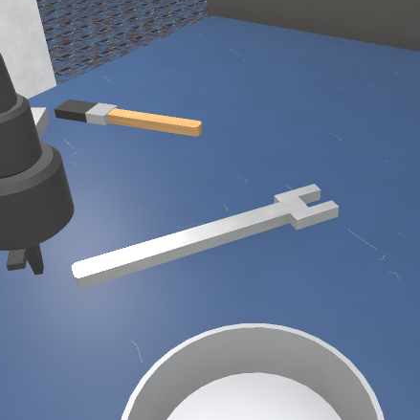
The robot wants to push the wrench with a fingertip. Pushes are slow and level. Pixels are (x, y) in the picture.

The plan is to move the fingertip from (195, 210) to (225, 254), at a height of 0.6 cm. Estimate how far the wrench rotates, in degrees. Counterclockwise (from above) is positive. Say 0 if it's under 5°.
22
